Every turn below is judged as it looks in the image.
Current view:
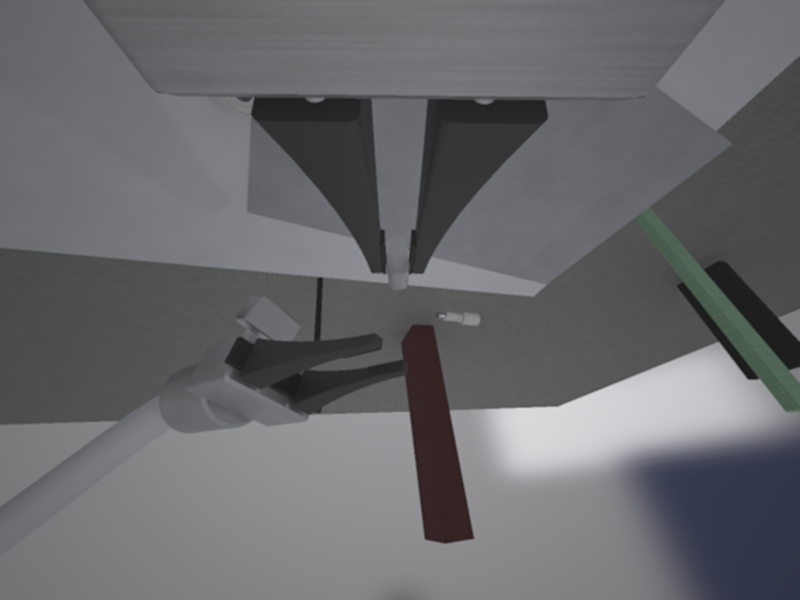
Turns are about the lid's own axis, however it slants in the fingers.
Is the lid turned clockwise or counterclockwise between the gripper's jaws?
counterclockwise
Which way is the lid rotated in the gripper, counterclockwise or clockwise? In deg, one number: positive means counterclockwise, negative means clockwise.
+6.4
